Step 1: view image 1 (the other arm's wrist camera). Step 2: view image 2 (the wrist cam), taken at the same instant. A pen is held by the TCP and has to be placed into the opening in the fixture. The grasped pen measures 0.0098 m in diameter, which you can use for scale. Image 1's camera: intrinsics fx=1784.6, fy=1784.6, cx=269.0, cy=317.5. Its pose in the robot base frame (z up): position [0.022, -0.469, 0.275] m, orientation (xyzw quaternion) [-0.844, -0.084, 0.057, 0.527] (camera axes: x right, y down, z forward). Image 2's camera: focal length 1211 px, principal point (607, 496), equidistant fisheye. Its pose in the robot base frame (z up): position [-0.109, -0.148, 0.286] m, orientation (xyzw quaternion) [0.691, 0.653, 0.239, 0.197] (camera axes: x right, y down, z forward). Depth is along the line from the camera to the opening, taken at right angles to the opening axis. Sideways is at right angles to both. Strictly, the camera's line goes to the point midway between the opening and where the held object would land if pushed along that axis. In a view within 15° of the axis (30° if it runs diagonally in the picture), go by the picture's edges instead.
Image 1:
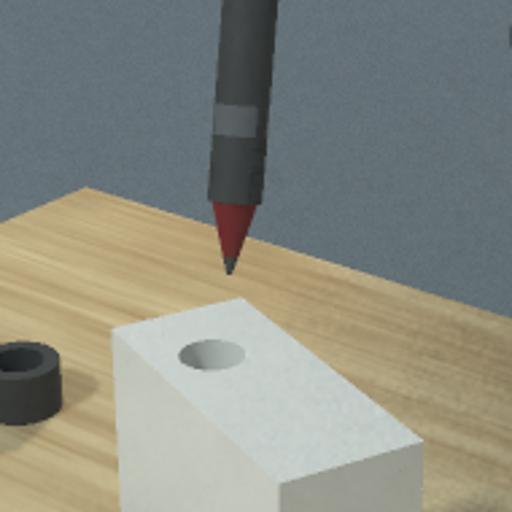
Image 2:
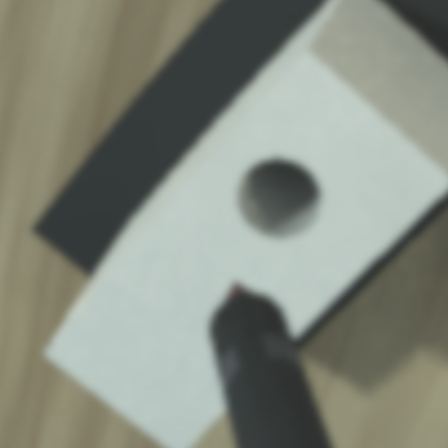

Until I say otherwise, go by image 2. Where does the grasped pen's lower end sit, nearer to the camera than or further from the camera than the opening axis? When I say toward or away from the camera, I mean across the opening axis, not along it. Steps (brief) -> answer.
Image 2: leading end at (235, 284), opening at (279, 198)
Image 1: leading end at (229, 274), opening at (212, 354)
Let g be the gap along the axis, d the offset away from image 2's camera, and s the offset to the right in image 2
s ≈ -0.7 mm
In image 2 it looks 12.5 mm out along the axis: 0.4 g + 0.91 d = 12.5
In image 1 it looks 14.2 mm out along the axis: 0.89 g - 0.33 d + 0.32 s = 14.2
Solving: g = 18.3 mm, d = 5.7 mm
So: further
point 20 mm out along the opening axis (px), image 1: (209, 255)
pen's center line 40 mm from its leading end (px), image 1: (246, 47)
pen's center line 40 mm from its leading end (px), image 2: (282, 442)
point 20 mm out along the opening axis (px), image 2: (253, 256)
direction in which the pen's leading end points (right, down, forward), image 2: [-0.38, -0.55, 0.74]
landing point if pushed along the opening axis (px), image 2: (259, 229)
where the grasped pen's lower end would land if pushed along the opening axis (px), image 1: (230, 365)
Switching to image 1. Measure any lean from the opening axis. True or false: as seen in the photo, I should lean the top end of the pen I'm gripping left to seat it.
True
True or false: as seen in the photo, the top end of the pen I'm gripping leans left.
False
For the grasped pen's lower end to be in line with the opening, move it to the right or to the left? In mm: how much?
left, 3.4 mm
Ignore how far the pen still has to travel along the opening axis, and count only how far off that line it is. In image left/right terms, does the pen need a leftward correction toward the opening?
Yes
